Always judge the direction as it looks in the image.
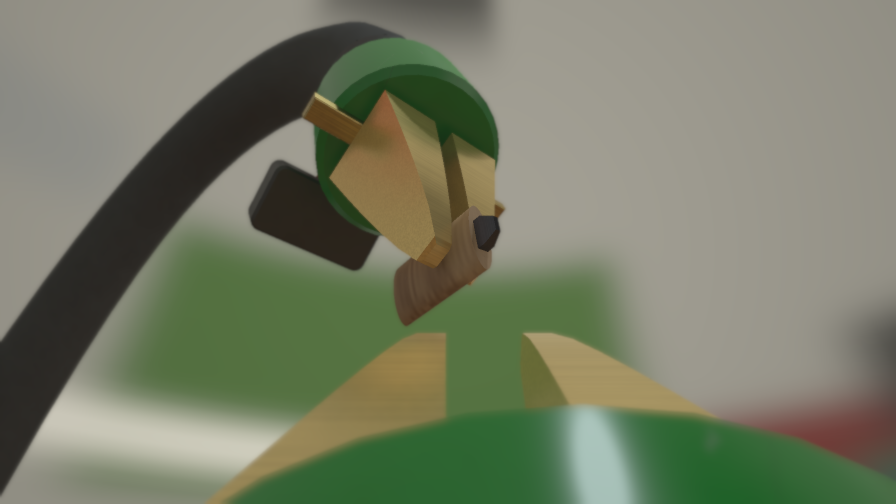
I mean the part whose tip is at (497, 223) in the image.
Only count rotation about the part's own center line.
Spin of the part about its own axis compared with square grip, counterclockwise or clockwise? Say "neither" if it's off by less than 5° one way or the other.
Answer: Counterclockwise

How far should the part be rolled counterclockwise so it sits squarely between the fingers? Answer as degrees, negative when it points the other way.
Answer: -9
